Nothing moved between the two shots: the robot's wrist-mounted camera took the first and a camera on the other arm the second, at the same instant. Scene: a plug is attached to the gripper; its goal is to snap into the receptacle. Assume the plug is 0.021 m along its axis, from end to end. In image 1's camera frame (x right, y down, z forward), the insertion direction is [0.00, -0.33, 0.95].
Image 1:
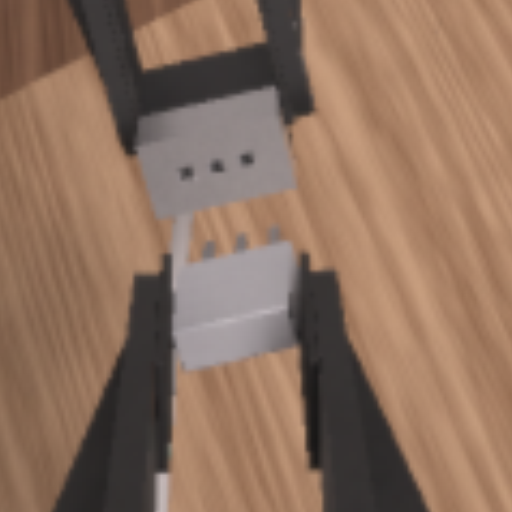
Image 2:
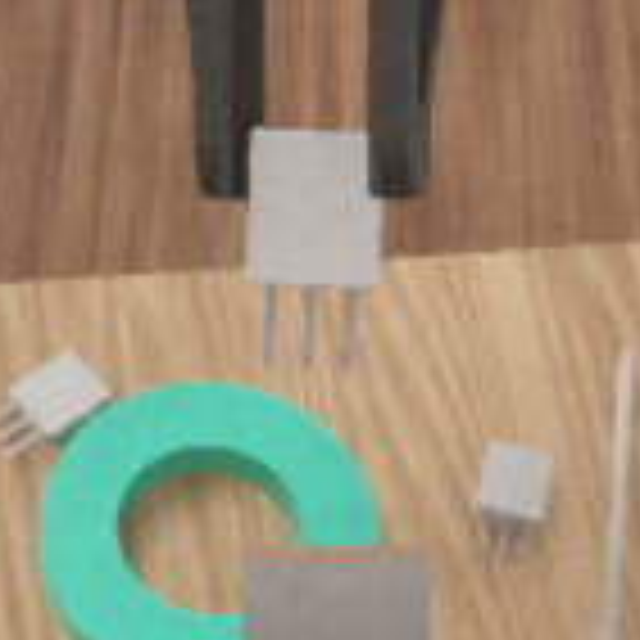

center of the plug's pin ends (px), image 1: (242,238)
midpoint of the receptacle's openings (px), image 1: (216,167)
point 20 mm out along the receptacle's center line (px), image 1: (215,248)
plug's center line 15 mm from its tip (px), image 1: (237,309)
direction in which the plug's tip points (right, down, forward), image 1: [0.04, -0.33, 0.94]
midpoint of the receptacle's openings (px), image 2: (335,553)
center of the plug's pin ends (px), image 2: (307,369)
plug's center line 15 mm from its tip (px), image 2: (314,200)
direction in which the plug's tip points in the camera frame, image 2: [-0.04, 1.00, 0.07]
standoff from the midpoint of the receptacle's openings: 0.016 m
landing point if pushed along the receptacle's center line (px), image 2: (307,551)
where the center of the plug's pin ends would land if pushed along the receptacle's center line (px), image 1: (240,172)
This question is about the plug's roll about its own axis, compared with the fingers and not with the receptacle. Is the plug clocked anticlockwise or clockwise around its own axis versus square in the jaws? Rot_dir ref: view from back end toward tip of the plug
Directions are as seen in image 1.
anticlockwise
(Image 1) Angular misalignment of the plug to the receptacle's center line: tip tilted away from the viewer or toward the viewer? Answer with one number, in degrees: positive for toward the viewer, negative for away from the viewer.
0
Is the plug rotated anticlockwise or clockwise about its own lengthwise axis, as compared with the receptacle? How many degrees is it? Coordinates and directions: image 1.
2° anticlockwise
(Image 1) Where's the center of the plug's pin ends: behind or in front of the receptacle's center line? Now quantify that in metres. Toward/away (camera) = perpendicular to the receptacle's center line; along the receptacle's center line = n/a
0.001 m behind
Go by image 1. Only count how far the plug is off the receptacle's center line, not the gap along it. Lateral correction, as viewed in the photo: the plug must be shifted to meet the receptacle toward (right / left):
Left
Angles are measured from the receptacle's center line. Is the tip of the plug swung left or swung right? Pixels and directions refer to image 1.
It's swung right.
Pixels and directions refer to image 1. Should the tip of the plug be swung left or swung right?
It should be swung left.
